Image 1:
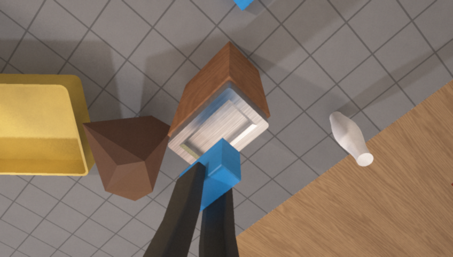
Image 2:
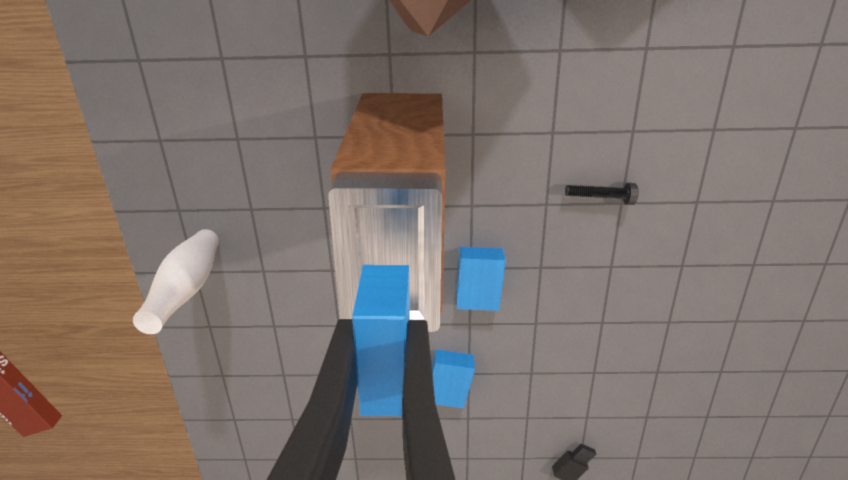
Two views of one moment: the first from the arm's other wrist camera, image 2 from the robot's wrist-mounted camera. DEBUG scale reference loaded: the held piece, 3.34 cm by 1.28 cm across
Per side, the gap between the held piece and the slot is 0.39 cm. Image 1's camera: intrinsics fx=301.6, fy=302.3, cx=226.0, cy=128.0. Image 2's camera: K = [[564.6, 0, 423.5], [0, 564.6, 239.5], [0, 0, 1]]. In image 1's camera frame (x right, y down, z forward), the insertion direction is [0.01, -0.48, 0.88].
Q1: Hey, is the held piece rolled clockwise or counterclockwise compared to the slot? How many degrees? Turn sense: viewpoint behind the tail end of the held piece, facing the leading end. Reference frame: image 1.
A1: 0 deg
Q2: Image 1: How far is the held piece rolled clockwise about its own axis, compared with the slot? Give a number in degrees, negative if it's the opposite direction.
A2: 0
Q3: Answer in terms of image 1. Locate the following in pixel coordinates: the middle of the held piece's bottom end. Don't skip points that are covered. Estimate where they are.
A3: (209, 163)
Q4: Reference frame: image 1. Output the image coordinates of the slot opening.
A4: (217, 135)
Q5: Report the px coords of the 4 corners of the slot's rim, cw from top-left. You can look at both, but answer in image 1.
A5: (183, 145), (229, 103), (252, 125), (206, 164)
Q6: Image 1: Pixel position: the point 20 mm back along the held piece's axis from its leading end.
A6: (206, 187)
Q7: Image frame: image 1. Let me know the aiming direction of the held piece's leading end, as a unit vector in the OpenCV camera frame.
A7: [0.01, -0.48, 0.88]
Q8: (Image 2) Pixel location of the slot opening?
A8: (387, 265)
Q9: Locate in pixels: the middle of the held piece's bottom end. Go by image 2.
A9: (388, 312)
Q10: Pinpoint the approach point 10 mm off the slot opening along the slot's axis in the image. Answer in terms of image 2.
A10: (385, 281)
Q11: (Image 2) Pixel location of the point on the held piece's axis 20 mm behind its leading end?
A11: (382, 358)
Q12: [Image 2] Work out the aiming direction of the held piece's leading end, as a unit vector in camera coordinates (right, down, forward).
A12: [0.02, -0.49, 0.87]
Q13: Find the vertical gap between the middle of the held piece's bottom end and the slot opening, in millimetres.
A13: 30 mm
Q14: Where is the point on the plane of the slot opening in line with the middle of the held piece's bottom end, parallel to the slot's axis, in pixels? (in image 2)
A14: (394, 259)
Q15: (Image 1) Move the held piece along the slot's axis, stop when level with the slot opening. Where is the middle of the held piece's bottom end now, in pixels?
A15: (212, 135)
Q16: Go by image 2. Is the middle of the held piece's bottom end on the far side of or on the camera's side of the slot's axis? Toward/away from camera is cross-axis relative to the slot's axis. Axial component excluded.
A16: Camera's side
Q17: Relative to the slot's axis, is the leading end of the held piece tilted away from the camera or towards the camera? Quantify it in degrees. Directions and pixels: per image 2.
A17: 0 deg
